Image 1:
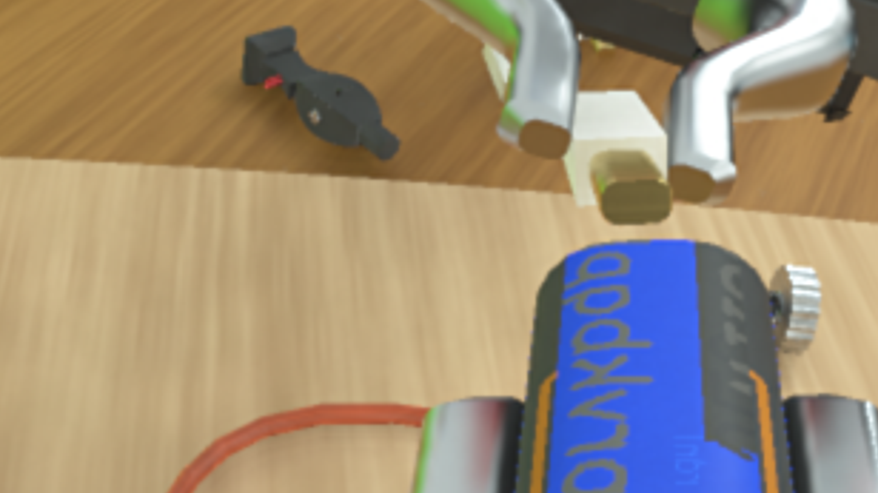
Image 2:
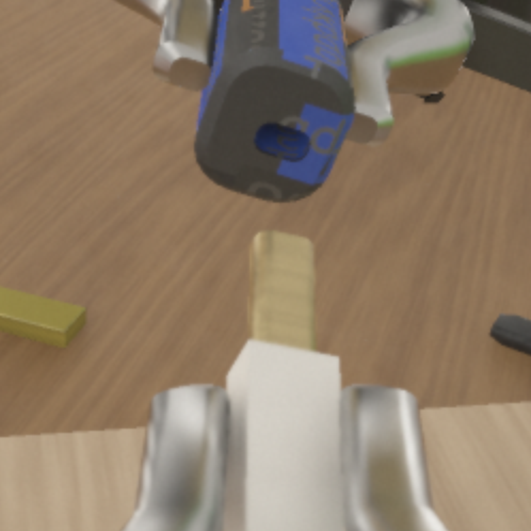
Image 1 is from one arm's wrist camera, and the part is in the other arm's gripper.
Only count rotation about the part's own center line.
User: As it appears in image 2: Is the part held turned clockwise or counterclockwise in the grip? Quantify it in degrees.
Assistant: 20° clockwise
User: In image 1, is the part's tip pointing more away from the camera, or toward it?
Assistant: toward
